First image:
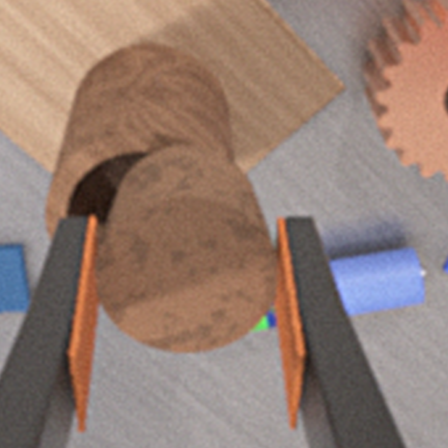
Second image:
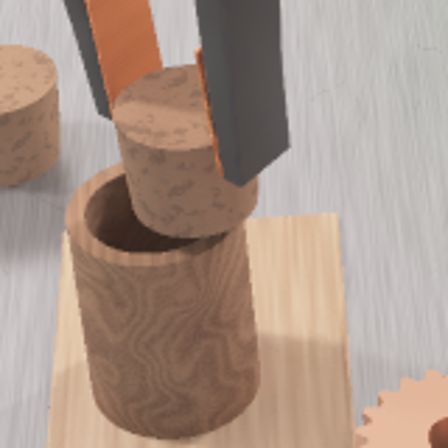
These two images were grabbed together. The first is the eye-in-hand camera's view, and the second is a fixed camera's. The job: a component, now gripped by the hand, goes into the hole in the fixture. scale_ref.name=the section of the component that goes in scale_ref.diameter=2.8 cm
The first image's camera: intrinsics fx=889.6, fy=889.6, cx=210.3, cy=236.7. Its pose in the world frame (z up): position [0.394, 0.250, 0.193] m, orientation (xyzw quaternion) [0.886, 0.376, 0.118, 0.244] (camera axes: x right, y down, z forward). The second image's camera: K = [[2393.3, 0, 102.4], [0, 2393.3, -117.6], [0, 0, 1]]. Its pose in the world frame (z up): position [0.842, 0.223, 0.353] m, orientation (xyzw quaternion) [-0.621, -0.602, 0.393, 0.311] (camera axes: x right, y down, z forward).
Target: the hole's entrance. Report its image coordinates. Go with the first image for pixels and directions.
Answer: (143,221)
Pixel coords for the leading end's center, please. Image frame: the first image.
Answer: (186,210)
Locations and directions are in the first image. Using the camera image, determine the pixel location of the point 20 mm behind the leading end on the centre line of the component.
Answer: (186,268)
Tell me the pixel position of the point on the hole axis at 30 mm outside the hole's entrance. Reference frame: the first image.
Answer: (136,316)
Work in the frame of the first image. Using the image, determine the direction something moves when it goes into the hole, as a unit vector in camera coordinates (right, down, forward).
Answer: [-0.03, -0.52, 0.85]
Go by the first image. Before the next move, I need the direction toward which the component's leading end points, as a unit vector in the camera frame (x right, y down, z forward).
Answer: [-0.03, -0.50, 0.86]
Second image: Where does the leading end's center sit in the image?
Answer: (195,198)
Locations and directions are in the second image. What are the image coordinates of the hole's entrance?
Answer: (153,209)
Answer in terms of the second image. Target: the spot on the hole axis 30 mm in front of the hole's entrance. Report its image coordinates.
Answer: (138,90)
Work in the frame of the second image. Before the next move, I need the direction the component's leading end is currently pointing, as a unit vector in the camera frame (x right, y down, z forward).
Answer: [0.10, 0.87, 0.48]
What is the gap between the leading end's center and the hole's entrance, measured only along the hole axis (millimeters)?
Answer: 4 mm
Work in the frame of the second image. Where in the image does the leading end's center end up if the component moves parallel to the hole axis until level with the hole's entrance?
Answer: (197,213)
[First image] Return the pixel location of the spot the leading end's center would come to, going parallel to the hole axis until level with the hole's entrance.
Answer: (186,200)
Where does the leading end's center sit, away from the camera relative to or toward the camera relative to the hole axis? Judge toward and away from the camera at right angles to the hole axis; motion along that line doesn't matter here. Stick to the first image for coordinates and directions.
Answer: toward
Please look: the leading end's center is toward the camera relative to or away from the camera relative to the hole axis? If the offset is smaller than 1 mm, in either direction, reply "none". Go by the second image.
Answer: toward
